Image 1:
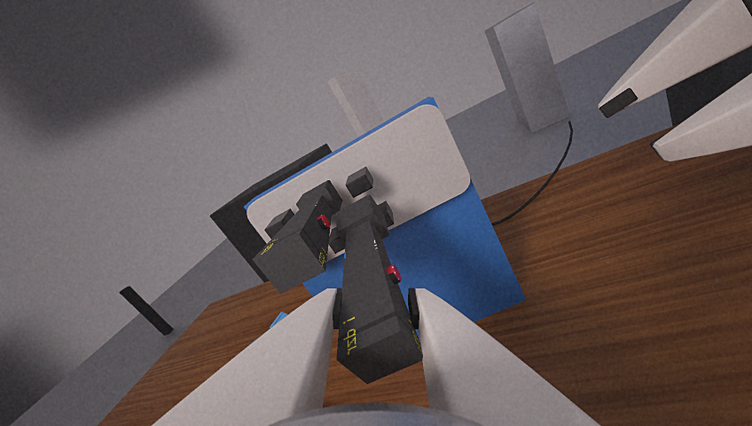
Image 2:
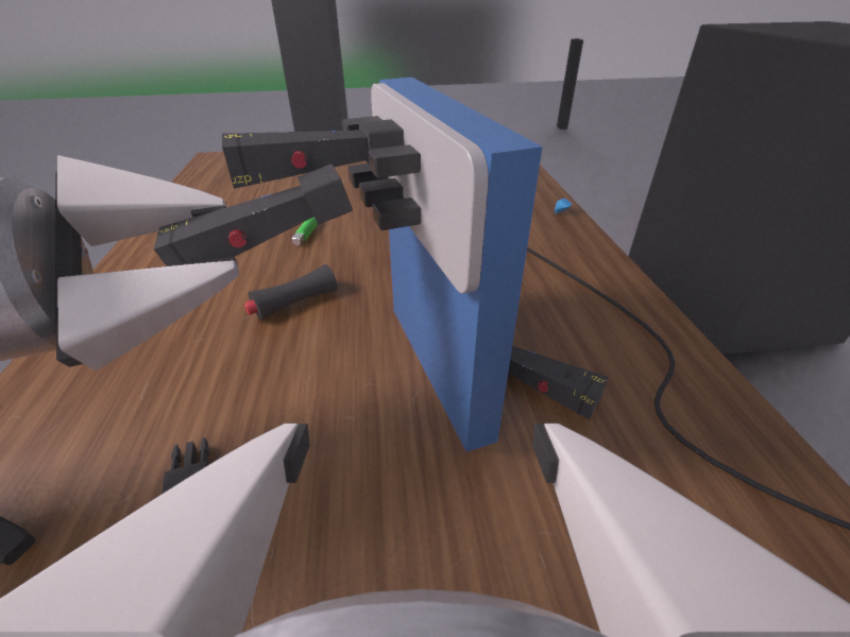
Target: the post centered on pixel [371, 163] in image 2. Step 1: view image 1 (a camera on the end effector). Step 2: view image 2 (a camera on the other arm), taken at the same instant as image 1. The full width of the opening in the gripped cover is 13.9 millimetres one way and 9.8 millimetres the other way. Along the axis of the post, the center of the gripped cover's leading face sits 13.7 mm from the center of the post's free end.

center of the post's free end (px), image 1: (359, 186)
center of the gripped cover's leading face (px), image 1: (360, 214)
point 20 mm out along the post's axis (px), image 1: (357, 198)
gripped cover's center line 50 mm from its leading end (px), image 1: (371, 283)
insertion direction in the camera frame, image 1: [0.00, -0.37, 0.93]
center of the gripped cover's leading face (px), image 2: (342, 187)
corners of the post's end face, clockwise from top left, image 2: (368, 152), (374, 159), (375, 176), (369, 167)
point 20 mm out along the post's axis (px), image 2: (327, 169)
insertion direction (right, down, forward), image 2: [0.94, -0.21, 0.26]
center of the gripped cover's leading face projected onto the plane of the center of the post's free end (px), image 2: (371, 183)
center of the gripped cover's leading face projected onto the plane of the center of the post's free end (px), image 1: (361, 205)
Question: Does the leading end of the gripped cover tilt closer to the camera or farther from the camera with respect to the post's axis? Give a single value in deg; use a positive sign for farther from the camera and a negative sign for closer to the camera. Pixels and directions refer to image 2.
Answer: -4
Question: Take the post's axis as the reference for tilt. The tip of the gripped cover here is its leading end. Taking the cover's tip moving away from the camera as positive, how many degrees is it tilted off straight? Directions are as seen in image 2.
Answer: -4°
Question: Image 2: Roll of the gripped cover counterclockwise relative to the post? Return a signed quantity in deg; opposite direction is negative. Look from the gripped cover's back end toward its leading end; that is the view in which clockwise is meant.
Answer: +1
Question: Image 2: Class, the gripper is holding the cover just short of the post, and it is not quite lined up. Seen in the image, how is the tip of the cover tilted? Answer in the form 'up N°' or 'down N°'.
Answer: up 13°
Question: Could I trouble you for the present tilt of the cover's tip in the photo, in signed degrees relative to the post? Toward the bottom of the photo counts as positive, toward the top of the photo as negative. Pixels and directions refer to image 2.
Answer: -13°
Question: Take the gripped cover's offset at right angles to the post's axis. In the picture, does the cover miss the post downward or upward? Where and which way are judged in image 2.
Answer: It misses downward in the picture.
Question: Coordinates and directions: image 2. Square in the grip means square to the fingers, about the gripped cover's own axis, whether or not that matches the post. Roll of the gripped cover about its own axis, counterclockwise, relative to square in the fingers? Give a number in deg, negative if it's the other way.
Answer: +29
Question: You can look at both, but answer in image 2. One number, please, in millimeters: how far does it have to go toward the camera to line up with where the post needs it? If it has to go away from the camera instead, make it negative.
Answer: +7.8 mm
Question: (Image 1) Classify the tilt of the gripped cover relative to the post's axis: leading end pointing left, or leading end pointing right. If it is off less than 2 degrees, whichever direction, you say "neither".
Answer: left
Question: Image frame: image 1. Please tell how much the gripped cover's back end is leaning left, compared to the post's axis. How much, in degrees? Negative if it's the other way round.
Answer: -9
